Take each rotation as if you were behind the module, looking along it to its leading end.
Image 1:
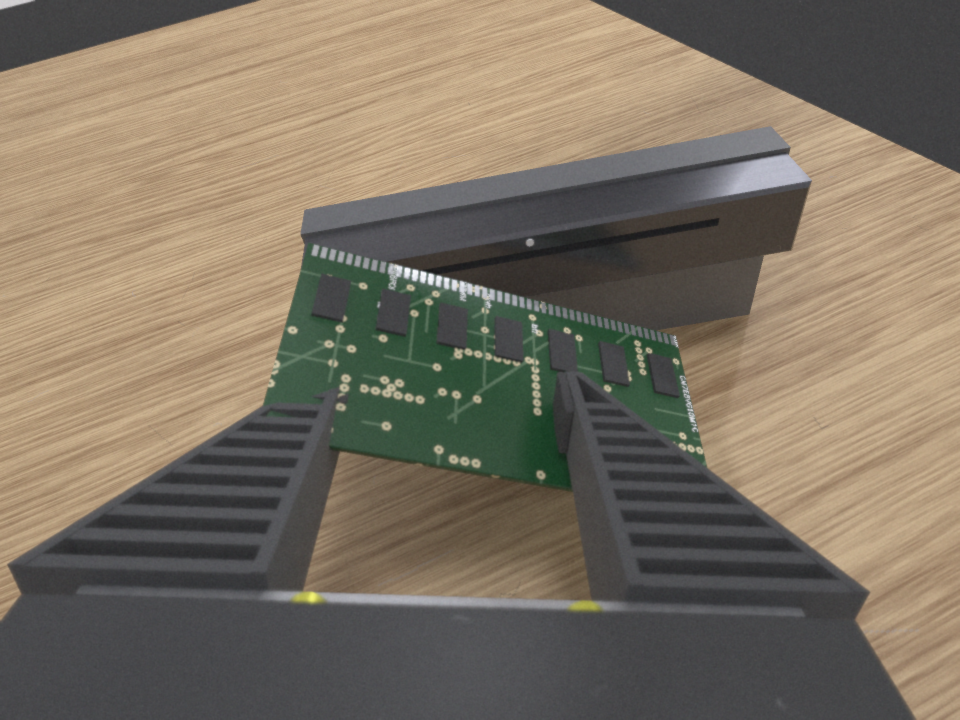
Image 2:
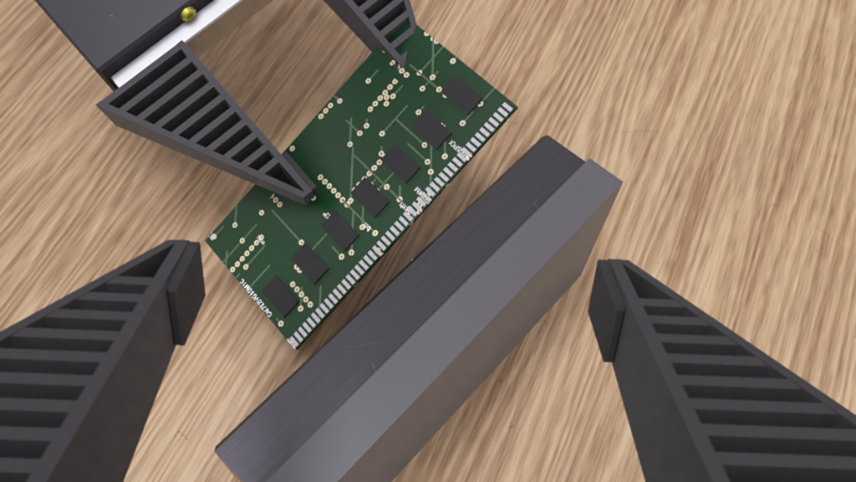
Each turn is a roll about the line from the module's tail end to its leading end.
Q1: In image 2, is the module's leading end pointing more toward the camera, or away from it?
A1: toward
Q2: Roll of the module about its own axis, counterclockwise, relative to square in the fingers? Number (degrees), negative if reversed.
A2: -16
